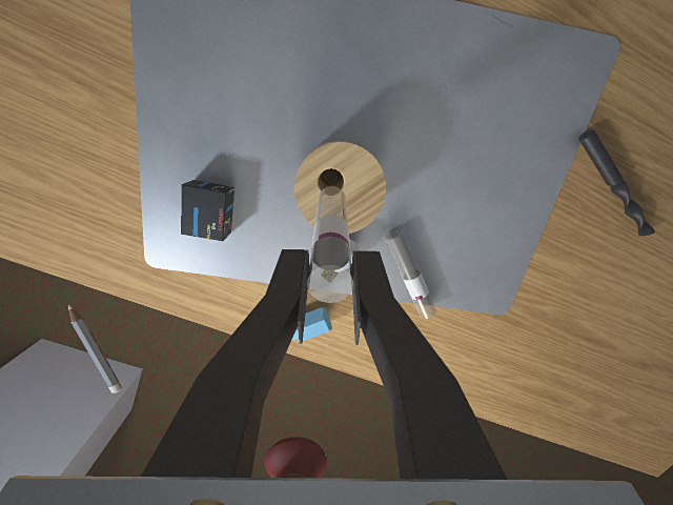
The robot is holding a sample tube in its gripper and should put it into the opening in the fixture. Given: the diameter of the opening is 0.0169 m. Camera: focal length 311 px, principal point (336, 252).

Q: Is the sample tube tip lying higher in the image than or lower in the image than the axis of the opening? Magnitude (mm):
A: 5 mm lower
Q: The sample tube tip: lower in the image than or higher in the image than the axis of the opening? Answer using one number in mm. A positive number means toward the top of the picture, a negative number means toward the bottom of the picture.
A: -5
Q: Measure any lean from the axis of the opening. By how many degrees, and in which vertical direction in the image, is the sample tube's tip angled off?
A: 9° up
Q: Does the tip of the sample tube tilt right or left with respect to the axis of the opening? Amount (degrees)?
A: 1 degree right
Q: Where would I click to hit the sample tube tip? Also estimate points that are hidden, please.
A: (332, 199)
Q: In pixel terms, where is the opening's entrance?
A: (331, 181)
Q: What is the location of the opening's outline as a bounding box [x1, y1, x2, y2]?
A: [318, 168, 344, 194]
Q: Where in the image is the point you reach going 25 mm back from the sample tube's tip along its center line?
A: (331, 216)
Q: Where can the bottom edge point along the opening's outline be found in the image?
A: (331, 194)
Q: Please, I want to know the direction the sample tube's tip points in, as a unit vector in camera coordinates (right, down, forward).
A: [0.00, -0.50, 0.87]
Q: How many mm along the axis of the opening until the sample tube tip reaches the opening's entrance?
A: Can't tell exactly when looking along the axis: roughly 23 to 45 mm. A look from the side would settle it.
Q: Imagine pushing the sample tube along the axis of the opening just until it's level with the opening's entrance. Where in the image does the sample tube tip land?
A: (331, 190)
